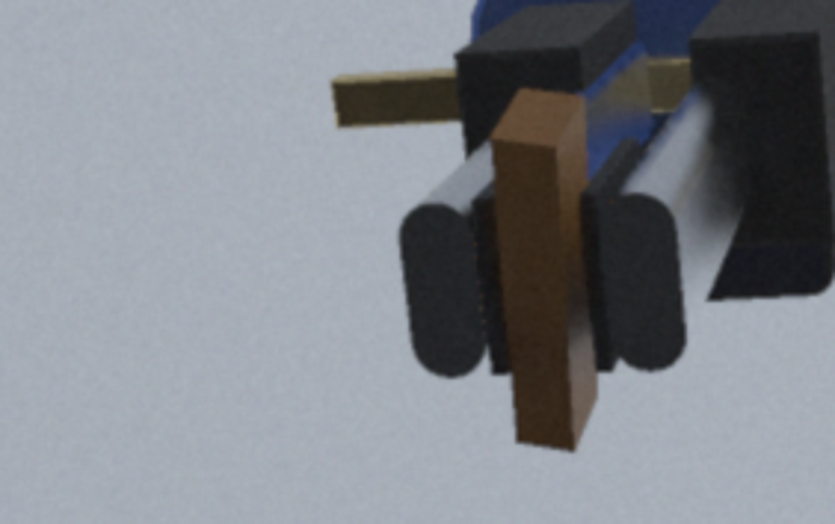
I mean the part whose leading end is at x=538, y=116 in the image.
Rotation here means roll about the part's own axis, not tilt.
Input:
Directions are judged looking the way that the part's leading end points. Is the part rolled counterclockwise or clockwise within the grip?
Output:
Counterclockwise

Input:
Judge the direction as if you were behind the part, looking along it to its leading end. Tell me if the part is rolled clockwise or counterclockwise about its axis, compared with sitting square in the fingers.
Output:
Counterclockwise

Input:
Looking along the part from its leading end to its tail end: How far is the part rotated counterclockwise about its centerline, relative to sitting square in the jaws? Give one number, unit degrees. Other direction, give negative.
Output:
-7

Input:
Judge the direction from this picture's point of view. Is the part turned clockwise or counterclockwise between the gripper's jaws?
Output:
Clockwise
